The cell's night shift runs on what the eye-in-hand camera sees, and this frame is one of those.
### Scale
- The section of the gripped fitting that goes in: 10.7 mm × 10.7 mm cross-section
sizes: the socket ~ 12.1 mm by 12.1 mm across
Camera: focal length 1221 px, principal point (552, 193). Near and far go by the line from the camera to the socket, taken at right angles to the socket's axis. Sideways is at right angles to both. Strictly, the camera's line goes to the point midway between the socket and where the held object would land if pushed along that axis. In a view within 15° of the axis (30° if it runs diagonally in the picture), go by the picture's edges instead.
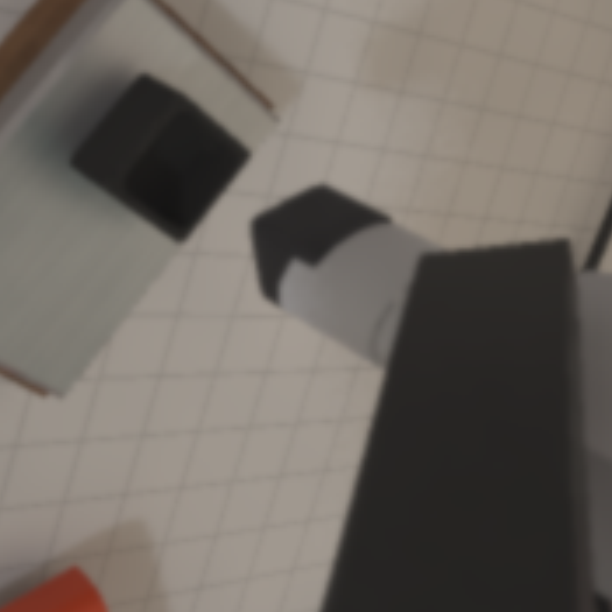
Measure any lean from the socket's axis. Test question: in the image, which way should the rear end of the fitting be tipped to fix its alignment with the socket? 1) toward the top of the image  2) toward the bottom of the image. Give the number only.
2

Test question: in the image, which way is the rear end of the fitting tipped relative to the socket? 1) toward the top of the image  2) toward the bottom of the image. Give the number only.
1

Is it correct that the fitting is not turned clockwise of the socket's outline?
No

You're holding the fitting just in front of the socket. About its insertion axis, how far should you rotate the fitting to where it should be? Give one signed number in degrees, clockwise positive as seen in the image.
-34°

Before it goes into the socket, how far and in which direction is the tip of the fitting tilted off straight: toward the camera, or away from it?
4° toward the camera

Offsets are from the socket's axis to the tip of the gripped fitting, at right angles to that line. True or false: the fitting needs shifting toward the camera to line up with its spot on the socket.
False

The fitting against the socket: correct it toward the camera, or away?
away

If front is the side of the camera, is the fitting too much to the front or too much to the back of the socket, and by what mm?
Too much to the front, 1.9 mm.

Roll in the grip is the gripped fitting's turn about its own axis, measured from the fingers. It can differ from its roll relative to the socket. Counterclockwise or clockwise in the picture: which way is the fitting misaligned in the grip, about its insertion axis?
clockwise

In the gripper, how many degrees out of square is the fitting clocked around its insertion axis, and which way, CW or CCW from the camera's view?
9° CW
